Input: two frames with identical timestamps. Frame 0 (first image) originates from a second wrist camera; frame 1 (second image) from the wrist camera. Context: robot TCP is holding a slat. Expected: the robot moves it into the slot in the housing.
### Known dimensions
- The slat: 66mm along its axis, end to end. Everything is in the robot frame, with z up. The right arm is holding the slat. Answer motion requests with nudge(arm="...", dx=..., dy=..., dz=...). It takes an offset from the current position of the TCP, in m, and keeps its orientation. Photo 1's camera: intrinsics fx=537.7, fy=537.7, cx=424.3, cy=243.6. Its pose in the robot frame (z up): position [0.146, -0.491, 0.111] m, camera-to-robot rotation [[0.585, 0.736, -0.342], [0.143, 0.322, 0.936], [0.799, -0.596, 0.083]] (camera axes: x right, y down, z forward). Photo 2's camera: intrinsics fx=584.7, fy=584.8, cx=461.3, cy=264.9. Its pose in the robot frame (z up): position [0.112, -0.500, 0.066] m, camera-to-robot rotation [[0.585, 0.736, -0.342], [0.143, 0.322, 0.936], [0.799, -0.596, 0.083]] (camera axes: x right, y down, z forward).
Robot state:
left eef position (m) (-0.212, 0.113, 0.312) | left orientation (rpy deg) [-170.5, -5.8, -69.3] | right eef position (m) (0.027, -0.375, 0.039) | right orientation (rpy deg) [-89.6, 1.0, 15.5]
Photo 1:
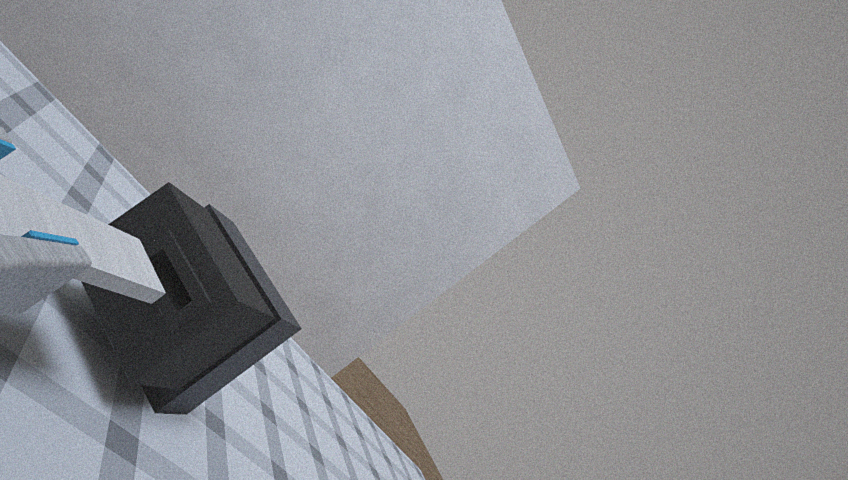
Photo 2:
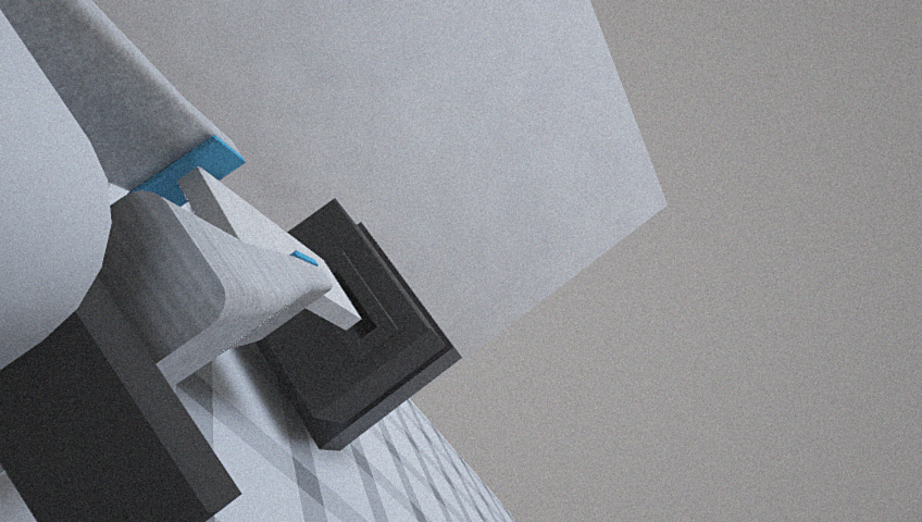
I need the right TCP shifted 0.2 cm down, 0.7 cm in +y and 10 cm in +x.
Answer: nudge(arm="right", dx=0.100, dy=0.007, dz=-0.002)

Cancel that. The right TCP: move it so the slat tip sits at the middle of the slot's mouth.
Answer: nudge(arm="right", dx=-0.001, dy=0.015, dz=0.000)
